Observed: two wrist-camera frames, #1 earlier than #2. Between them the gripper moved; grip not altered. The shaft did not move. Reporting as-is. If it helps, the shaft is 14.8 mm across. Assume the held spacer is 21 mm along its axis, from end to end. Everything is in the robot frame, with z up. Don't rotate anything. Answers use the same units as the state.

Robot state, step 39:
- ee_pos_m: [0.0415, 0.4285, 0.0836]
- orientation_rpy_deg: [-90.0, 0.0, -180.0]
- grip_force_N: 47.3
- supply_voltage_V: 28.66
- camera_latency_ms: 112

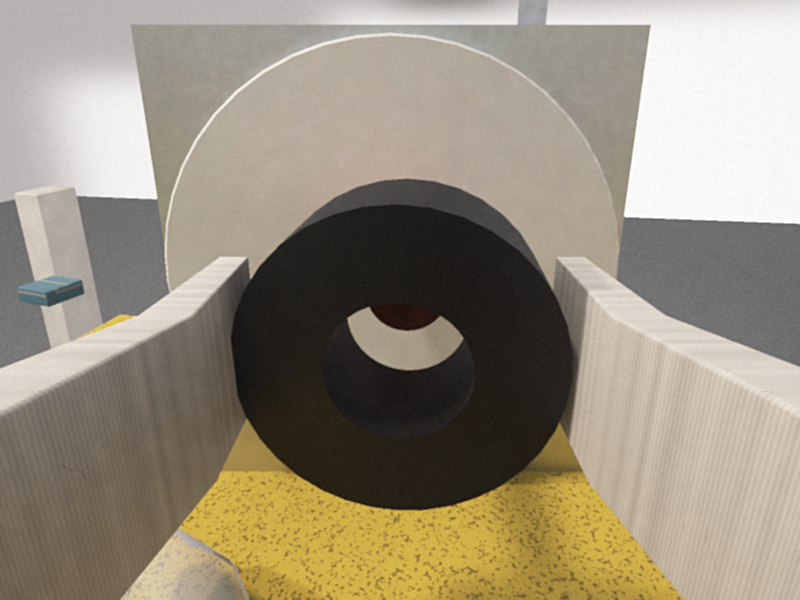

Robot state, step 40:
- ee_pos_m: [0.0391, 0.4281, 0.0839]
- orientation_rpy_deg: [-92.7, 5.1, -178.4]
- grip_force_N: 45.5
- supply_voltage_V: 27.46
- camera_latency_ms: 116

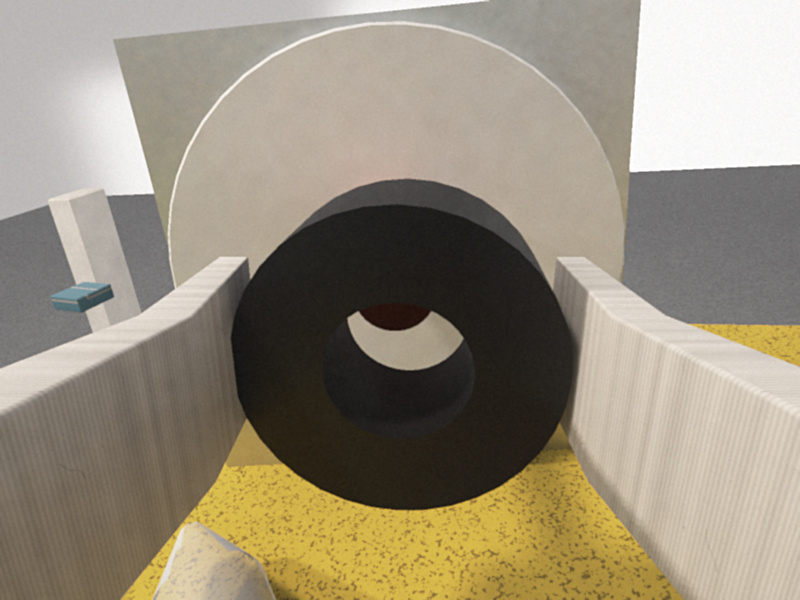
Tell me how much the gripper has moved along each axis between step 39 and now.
[-0.0024, -0.0004, 0.0003]

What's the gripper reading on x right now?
0.0391 m
